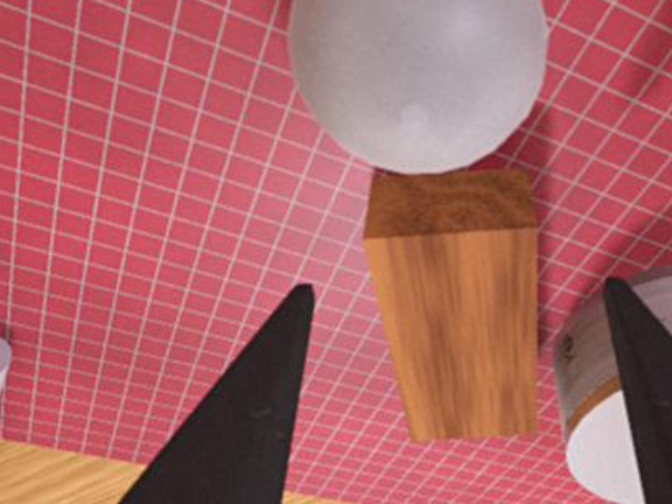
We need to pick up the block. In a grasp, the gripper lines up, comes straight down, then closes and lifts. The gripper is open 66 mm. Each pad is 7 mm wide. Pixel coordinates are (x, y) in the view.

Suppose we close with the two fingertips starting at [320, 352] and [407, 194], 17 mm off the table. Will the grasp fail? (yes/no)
yes
